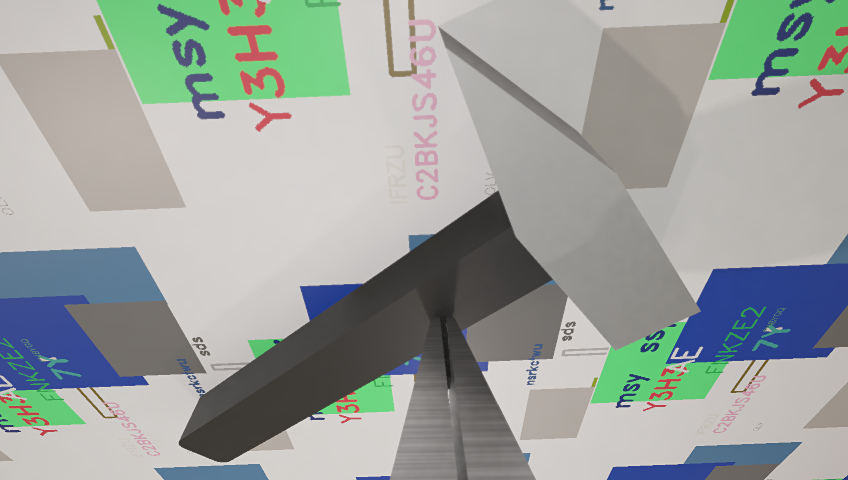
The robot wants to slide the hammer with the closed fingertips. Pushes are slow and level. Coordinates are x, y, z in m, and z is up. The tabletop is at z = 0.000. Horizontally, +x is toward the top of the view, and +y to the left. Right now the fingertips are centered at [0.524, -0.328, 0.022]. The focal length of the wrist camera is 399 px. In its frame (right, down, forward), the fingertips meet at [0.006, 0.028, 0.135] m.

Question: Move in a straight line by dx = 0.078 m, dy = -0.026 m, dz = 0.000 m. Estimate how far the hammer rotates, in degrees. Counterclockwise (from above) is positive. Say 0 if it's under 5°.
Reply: -22

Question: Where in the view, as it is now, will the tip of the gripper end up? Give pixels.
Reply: [569, 79]

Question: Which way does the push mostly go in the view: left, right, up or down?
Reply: up

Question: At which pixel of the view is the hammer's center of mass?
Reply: [548, 237]
